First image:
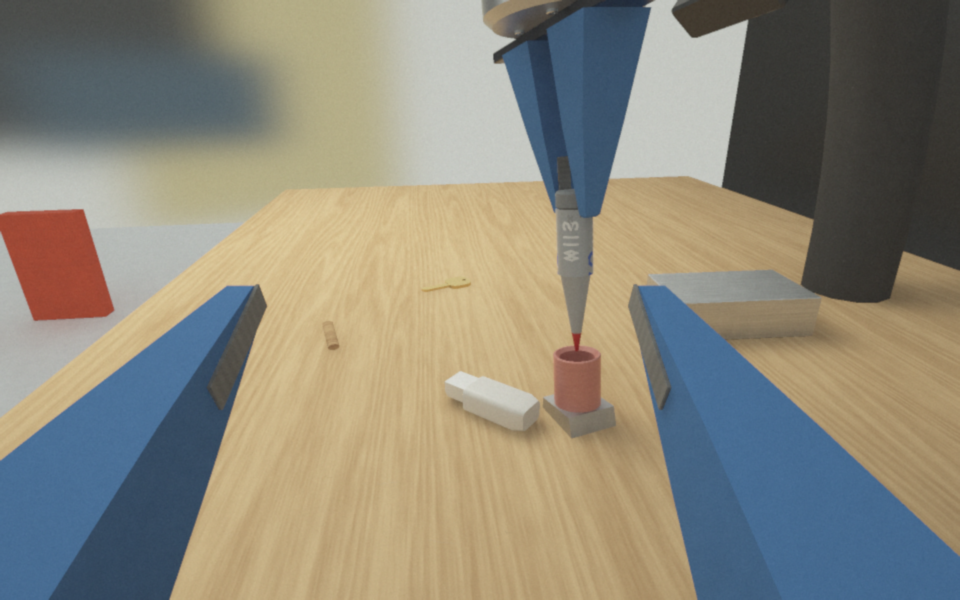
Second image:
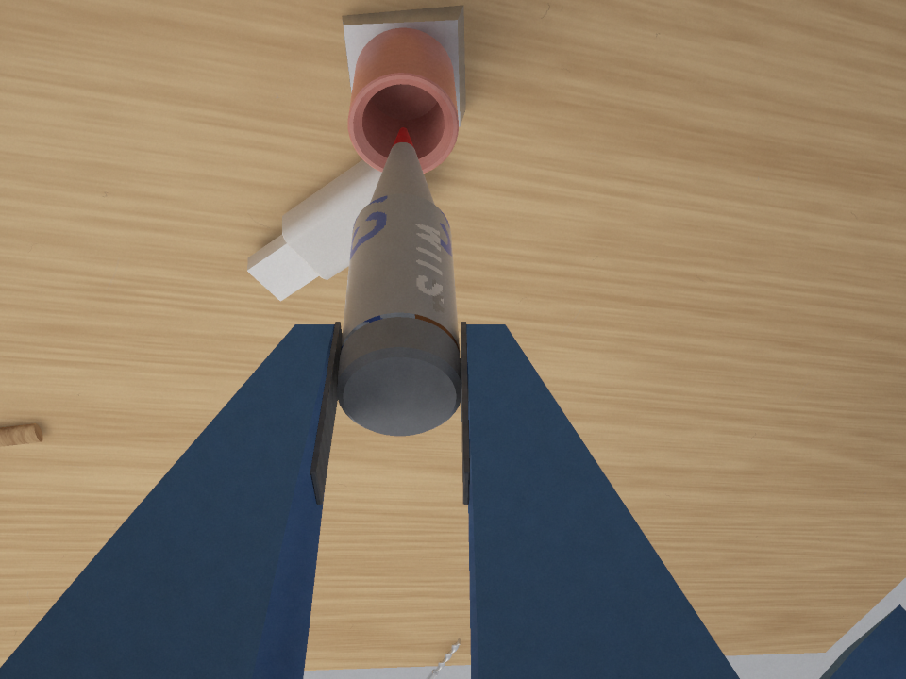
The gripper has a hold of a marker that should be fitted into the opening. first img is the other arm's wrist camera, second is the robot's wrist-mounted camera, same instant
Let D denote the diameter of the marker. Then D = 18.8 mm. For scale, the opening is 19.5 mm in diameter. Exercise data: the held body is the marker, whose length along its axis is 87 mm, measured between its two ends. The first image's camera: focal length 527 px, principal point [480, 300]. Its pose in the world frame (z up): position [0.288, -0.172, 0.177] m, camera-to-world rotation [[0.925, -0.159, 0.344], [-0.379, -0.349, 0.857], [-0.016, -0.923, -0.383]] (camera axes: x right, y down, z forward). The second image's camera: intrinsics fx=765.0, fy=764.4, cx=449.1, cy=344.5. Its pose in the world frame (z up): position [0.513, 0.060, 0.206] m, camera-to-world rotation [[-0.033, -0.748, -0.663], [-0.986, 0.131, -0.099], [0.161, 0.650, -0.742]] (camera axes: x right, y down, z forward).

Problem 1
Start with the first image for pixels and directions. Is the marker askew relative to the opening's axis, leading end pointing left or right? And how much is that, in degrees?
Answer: 0°
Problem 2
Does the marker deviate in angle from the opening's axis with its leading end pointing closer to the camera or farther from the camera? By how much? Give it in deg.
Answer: 0°
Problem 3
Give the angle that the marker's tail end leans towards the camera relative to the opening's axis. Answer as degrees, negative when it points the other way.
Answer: 0
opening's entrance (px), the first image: [576, 353]
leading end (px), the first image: [576, 350]
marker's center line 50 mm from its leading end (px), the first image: [575, 261]
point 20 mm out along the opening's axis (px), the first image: [576, 318]
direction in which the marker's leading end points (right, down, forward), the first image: [0.07, 0.96, 0.28]
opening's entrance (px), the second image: [403, 128]
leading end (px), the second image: [403, 131]
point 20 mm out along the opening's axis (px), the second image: [402, 169]
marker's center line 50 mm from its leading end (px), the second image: [401, 255]
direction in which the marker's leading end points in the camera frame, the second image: [-0.04, -0.67, 0.74]
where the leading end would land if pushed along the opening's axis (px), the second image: [403, 127]
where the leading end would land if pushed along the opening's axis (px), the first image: [576, 353]
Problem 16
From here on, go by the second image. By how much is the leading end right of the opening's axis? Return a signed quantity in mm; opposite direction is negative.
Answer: 0.0
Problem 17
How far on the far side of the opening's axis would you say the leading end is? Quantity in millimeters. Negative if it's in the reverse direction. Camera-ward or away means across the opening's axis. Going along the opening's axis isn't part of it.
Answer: 0.0
